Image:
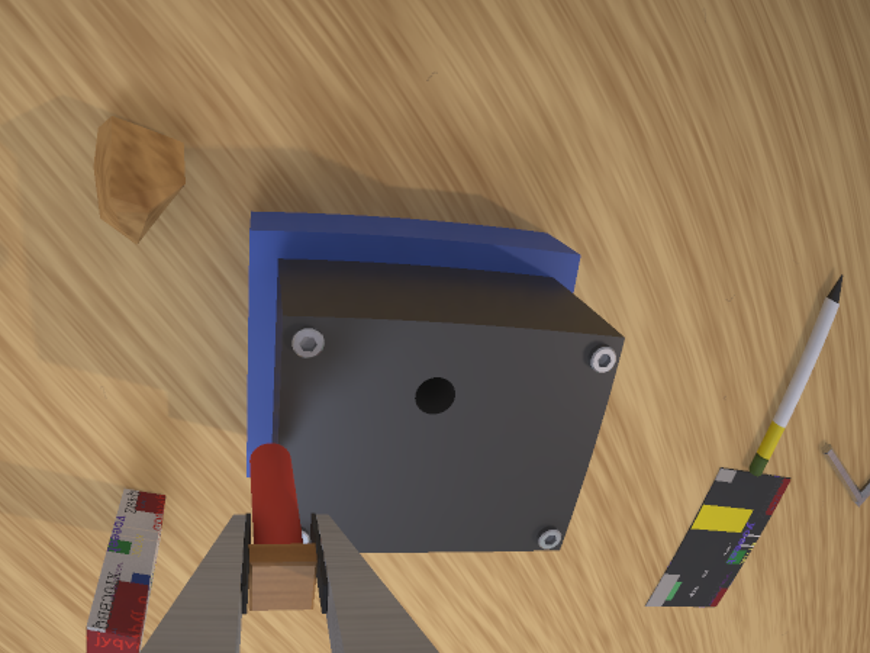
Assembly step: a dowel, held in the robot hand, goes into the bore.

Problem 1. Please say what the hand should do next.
Swing the dowel's back end 2 deg left, pivoting on its leading end. Shift the dowel 39.8 mm right and 2.2 mm toward the camera. Then slide it straight in.
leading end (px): (270, 460)
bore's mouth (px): (435, 396)
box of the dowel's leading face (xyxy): [249, 443, 290, 477]
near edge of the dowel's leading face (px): (264, 443)
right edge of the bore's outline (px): (455, 391)
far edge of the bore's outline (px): (438, 413)
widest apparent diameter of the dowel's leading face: 41 px
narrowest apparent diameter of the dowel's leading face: 35 px
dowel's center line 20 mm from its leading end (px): (275, 514)
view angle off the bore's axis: 31 deg
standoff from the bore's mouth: 7.2 mm
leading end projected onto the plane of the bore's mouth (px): (270, 444)
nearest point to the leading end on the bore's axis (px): (442, 411)
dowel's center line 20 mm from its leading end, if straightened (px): (271, 515)
